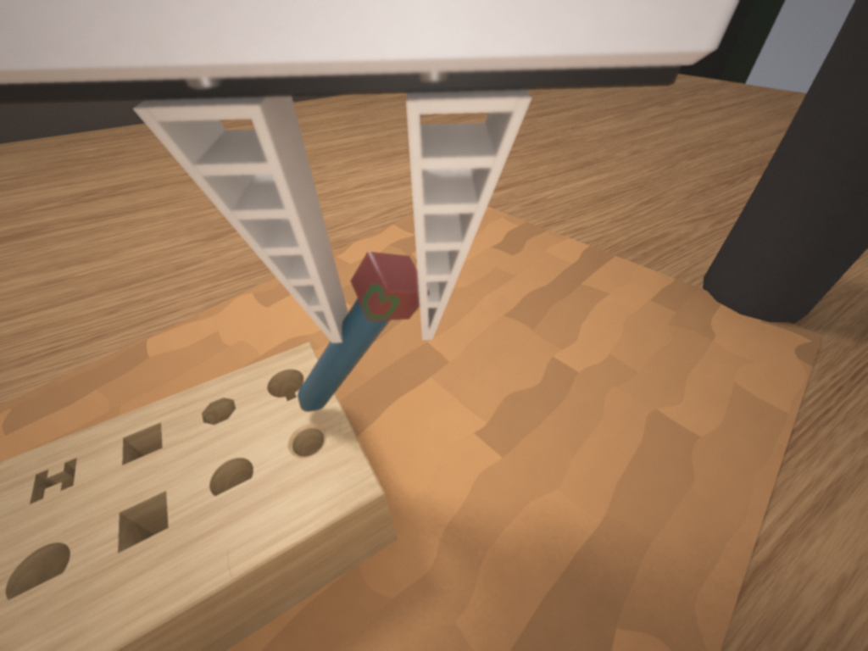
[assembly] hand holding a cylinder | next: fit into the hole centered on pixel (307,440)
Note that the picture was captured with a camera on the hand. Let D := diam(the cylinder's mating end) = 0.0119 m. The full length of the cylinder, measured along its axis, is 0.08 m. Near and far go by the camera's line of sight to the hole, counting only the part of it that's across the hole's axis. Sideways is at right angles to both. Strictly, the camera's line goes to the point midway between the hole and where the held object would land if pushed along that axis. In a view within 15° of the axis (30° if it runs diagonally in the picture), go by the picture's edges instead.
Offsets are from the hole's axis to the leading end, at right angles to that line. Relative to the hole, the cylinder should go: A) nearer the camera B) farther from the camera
A

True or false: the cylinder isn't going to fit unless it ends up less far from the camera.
True

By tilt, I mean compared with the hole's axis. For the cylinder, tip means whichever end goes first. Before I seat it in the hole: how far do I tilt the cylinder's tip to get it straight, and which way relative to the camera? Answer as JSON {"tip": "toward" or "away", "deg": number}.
{"tip": "toward", "deg": 21.9}

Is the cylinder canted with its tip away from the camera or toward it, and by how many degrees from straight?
Tip away from the camera, 21.9°

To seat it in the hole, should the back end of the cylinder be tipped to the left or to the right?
left

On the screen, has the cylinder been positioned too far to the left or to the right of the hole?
It has been positioned too far to the right.

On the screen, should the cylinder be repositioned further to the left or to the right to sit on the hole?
It should be repositioned further to the left.

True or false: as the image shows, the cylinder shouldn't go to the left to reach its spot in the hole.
False
